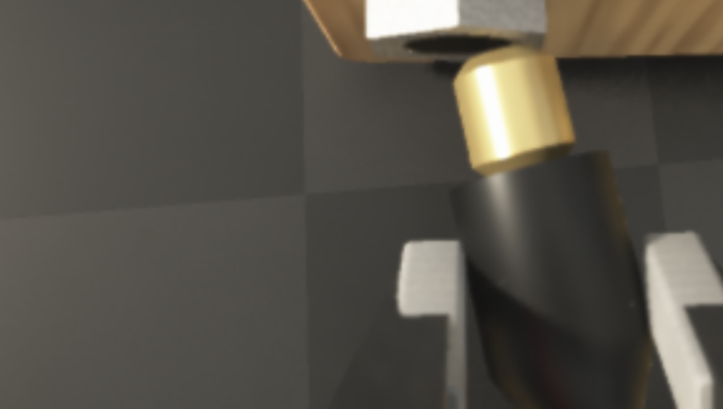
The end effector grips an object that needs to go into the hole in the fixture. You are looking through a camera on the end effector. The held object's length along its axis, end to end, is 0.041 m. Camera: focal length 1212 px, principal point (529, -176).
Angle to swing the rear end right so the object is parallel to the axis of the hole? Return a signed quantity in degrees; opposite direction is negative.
-12
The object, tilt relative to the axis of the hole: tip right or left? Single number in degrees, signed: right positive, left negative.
-12
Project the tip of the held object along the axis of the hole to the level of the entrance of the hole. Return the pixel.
(500, 46)
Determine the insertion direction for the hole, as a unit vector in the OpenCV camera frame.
[-0.03, -0.93, 0.35]
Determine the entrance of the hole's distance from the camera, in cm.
14.8 cm
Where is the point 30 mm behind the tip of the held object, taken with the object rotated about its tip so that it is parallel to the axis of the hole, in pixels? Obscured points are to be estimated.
(507, 322)
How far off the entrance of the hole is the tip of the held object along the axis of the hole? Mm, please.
1.1 mm
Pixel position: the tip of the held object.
(500, 55)
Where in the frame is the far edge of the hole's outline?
(459, 54)
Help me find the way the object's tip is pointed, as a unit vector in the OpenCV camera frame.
[-0.24, -0.91, 0.33]
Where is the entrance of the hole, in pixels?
(458, 44)
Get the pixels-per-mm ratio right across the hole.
8.4
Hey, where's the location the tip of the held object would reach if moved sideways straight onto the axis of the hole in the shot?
(458, 53)
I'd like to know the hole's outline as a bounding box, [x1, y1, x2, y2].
[403, 34, 512, 54]
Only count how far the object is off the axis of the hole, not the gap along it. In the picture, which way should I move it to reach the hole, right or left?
left
